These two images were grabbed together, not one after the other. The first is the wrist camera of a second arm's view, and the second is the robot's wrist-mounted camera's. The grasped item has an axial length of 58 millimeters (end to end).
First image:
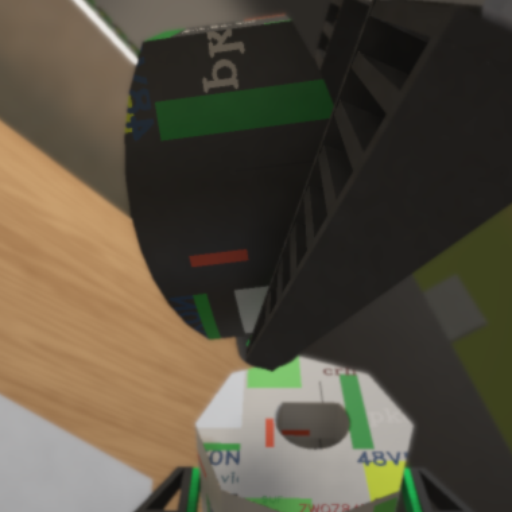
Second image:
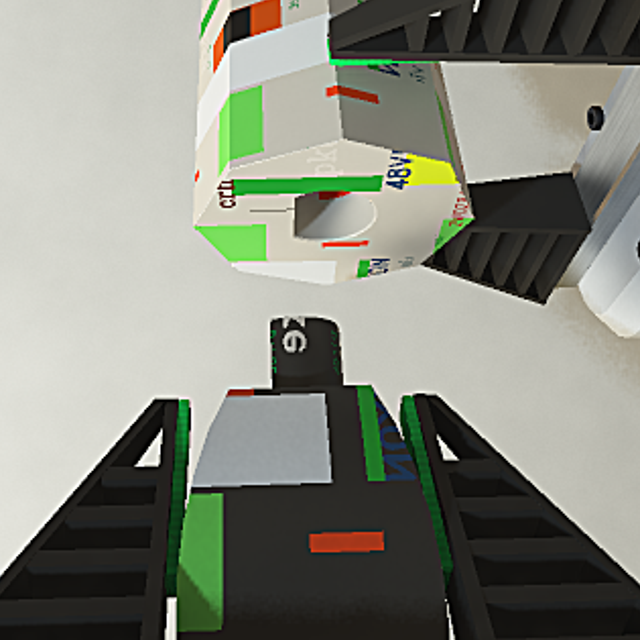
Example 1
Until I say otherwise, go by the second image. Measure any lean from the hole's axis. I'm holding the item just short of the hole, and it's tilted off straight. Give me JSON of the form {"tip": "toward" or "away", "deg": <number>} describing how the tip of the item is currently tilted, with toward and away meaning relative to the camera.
{"tip": "toward", "deg": 8}
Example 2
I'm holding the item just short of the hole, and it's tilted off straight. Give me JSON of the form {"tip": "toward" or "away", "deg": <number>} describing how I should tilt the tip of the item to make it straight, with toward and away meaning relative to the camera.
{"tip": "away", "deg": 8}
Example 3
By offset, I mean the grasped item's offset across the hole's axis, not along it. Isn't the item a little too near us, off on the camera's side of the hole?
No
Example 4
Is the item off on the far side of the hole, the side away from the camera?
Yes
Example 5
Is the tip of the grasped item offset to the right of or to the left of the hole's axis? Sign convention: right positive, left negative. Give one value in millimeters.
-5.8
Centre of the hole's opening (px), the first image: (312,419)
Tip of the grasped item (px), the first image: (270,348)
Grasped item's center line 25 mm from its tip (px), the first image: (253,235)
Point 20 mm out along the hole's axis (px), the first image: (318,340)
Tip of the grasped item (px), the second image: (295,327)
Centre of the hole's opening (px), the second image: (326,217)
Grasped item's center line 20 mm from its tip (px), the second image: (302,473)
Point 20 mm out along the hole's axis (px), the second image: (336,343)
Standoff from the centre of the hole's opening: 14.0 mm
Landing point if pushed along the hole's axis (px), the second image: (291,245)
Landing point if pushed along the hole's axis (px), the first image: (269,401)
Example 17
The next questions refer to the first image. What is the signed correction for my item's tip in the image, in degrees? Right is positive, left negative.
-8°
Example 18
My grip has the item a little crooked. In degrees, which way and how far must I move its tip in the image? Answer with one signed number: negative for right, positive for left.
8°
